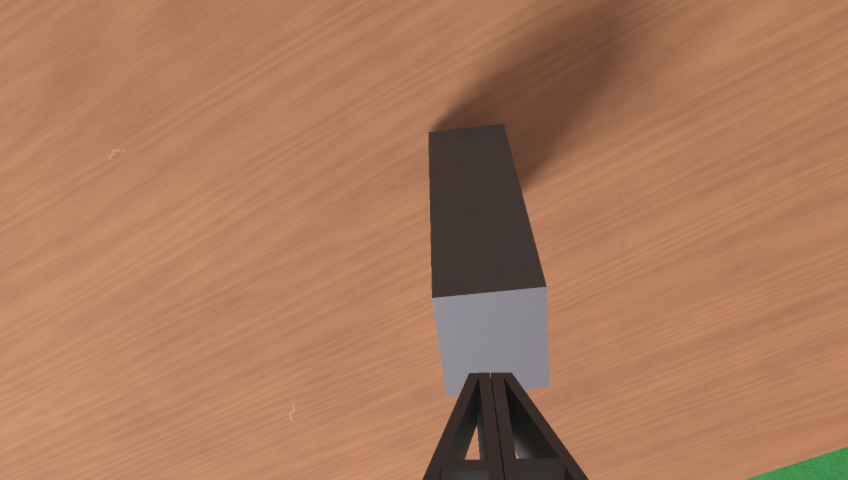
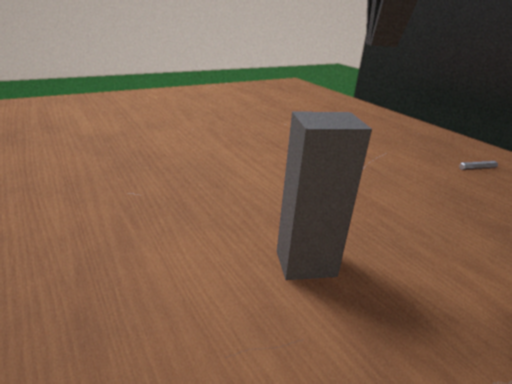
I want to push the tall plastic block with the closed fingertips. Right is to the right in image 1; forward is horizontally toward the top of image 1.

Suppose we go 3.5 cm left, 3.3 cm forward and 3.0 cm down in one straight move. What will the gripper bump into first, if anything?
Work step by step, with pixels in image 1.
Path of the gripper's tip: [489, 396] to [293, 148]
Height above the table: 12.1 cm to 9.1 cm
Nothing is in the way.
Answer: Nothing
